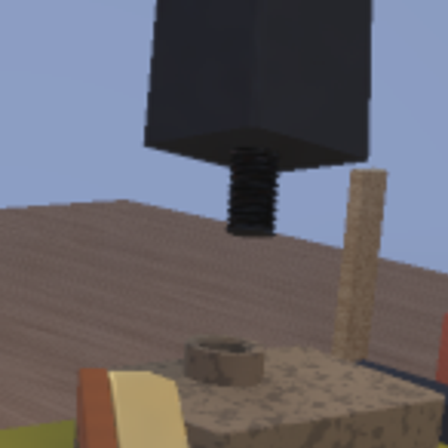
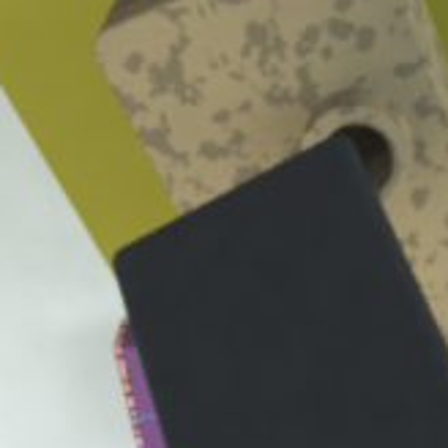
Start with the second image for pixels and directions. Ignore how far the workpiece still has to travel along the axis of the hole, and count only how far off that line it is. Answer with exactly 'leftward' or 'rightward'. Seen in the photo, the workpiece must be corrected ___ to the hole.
rightward
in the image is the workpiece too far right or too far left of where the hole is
too far left
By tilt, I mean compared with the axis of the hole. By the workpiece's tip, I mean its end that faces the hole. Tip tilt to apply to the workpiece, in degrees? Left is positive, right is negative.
-18°
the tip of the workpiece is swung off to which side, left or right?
left
